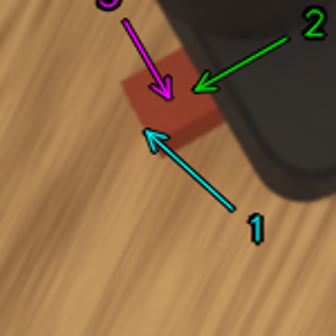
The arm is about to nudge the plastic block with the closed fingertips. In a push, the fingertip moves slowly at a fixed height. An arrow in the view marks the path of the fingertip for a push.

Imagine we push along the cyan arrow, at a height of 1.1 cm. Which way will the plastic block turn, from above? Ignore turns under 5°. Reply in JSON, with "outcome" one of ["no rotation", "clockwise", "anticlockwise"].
{"outcome": "clockwise"}
